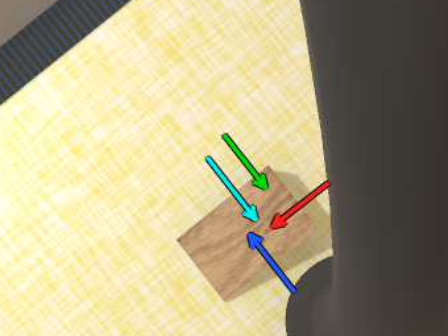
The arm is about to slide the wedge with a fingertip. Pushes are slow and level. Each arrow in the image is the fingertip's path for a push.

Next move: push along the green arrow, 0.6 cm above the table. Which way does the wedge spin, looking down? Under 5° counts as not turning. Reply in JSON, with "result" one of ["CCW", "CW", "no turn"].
{"result": "CW"}

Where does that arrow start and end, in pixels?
From [224, 135] to [265, 187]
